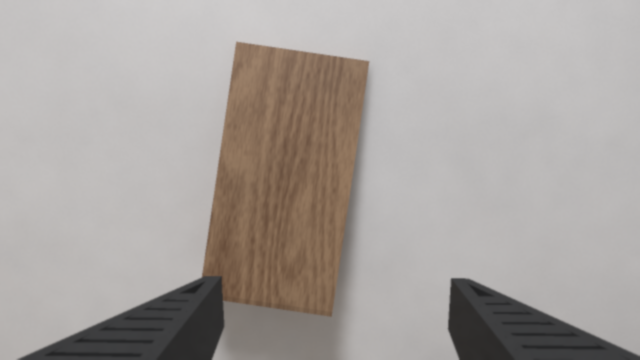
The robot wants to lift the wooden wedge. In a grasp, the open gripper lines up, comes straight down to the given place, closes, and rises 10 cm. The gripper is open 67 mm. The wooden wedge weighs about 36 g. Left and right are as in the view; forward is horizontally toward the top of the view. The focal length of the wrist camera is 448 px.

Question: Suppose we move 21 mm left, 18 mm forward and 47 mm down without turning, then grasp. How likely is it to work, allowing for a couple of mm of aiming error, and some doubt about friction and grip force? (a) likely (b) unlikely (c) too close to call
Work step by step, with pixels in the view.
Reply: Open fingertips: (197, 202) and (367, 202)
Their height above the table: 5 mm
Way in: clear.
The fingers overlap it by 13 mm from their tips.
Width at the pads: 52 mm
Once gripped, the pads press on it about 10° from head-on.
Weight: about 36 g
Center of mass: (281, 206), 1 mm horizontally from the middle of where it's gripped
The pads can hold that.
Answer: a

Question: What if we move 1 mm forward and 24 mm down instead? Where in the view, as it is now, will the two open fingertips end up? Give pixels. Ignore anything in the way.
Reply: (239, 266) and (432, 267)
